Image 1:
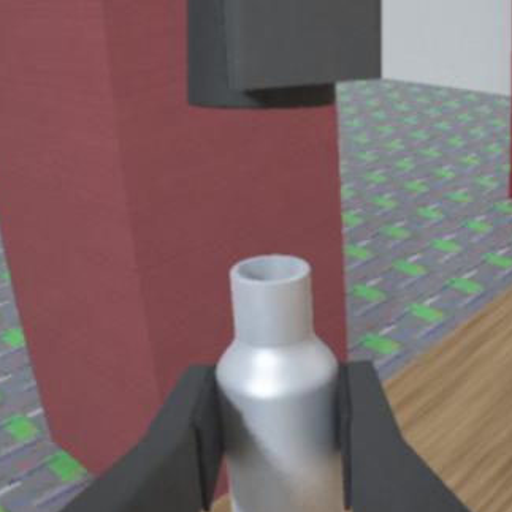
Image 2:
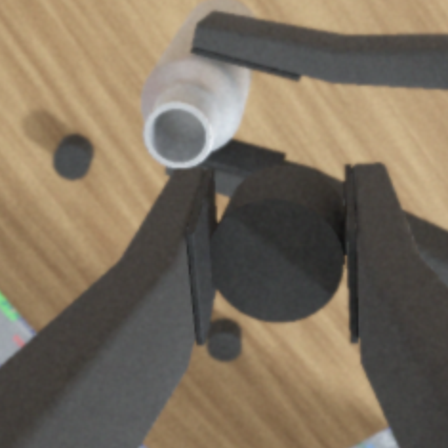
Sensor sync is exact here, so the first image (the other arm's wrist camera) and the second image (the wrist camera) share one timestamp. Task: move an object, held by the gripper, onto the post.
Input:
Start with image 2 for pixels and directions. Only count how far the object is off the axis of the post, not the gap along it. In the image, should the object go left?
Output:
Yes
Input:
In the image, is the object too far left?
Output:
No
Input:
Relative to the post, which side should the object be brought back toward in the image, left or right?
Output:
Left
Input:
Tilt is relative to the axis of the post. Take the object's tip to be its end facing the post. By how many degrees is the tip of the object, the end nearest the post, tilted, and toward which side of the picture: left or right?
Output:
4° to the right
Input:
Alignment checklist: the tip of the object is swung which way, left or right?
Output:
right
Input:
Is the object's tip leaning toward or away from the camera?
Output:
It's leaning away from the camera.
